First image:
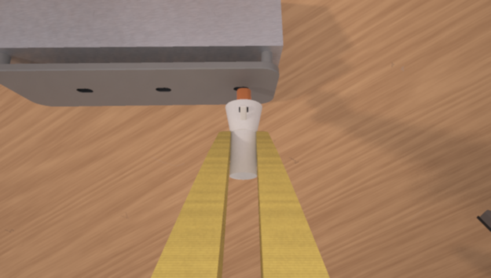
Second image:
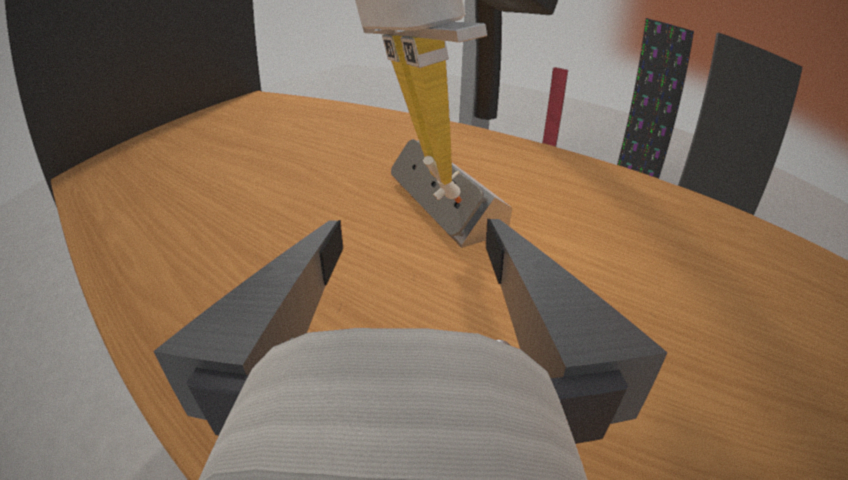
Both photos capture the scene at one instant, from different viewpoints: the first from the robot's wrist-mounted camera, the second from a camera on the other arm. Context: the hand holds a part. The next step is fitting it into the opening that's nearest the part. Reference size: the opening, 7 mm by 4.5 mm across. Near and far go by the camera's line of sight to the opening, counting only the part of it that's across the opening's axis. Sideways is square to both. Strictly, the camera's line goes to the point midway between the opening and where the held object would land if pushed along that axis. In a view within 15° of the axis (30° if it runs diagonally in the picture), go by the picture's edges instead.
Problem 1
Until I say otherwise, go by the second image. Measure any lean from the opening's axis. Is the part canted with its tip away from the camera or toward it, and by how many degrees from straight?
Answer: Tip away from the camera, 2°
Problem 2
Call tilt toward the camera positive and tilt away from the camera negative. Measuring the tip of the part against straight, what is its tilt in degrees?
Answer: -2°
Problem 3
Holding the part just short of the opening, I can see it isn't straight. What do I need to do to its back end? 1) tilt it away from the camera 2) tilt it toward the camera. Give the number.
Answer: 1
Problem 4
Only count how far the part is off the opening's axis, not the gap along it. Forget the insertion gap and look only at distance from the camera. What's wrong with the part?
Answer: Too close to the camera.
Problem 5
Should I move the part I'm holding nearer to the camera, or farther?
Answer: I should move it farther.
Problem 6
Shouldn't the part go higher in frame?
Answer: No
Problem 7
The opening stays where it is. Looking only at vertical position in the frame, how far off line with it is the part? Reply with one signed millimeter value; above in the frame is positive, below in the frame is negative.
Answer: +4 mm
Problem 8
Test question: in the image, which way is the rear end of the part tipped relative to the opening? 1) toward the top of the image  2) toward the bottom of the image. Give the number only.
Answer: 1
